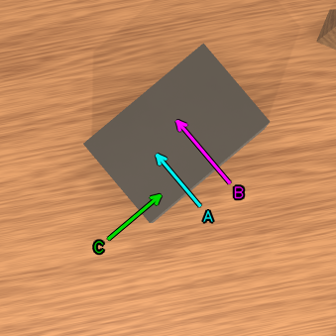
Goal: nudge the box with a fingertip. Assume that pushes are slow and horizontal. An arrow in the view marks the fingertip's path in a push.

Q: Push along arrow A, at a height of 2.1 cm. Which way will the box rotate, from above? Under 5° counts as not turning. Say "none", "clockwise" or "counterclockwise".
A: clockwise
